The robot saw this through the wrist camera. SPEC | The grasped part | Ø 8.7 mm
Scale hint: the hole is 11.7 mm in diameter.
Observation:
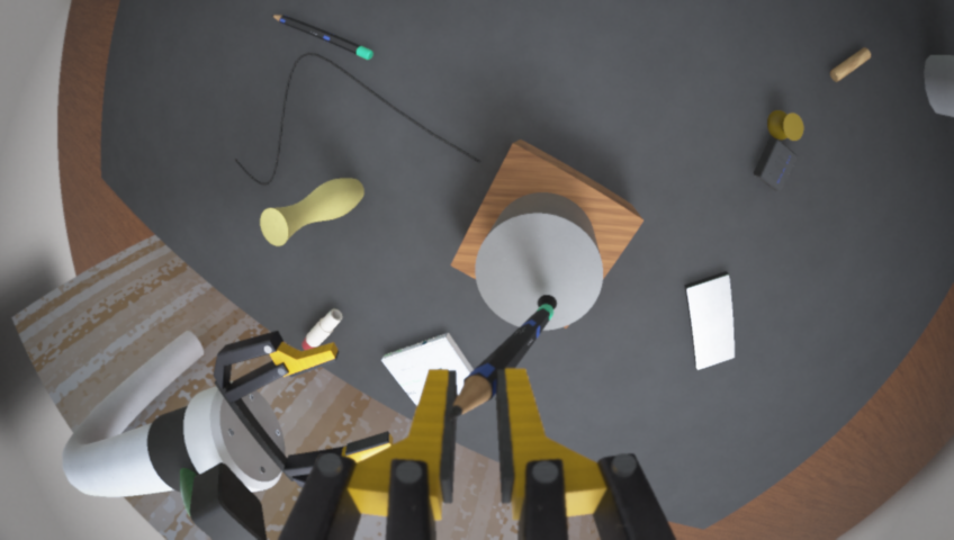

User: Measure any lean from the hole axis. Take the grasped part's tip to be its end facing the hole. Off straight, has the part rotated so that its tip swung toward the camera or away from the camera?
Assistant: Away from the camera
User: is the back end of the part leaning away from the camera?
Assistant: no
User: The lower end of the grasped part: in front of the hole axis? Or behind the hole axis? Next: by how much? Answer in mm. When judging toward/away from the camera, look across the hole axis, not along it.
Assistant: 0.1 mm in front
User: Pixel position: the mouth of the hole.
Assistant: [547, 303]
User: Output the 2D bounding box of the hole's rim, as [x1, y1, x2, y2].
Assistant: [537, 294, 557, 312]
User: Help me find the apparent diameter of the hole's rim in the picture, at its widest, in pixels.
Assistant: 20
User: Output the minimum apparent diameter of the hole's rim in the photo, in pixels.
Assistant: 17
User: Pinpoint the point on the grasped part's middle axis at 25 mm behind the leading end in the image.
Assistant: [538, 320]
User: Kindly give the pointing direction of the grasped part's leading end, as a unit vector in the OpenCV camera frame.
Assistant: [0.33, -0.06, 0.94]
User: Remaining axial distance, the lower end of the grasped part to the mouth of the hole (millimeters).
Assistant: 9.7 mm
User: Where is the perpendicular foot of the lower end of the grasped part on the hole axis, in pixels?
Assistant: [546, 311]
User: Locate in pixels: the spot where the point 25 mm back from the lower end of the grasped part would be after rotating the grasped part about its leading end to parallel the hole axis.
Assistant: [543, 337]
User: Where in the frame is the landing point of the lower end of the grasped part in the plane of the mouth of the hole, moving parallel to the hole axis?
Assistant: [547, 303]
